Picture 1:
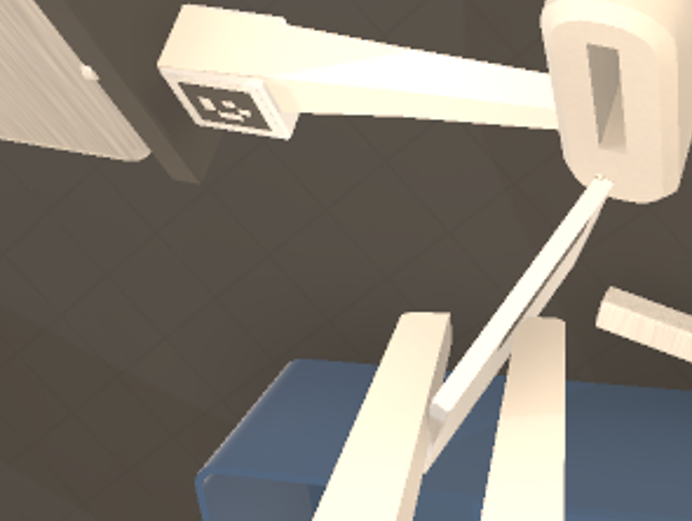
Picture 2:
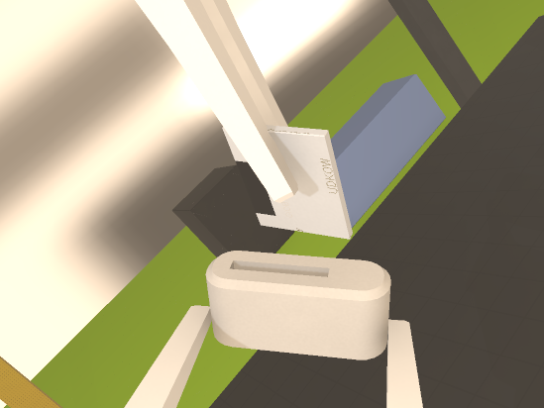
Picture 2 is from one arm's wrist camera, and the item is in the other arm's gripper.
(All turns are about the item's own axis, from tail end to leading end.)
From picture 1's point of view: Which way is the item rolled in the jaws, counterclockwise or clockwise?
Clockwise
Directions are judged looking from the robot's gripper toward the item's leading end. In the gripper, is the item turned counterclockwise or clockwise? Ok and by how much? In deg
15.6° clockwise
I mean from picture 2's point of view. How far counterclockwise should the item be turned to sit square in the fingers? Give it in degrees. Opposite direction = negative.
15.6
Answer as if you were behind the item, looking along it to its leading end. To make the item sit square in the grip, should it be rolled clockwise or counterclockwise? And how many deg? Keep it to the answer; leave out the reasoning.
15.6° counterclockwise
